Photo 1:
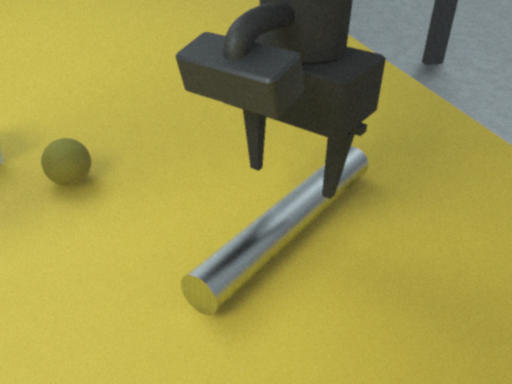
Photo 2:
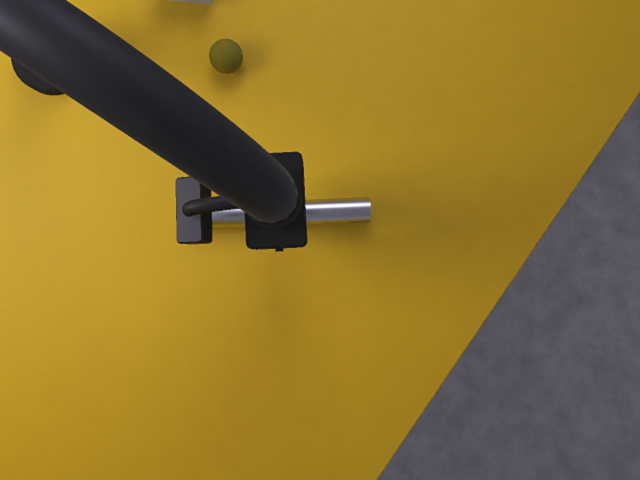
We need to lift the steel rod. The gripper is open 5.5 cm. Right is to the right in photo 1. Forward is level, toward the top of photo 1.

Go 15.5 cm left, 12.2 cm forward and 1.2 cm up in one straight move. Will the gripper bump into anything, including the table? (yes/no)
no
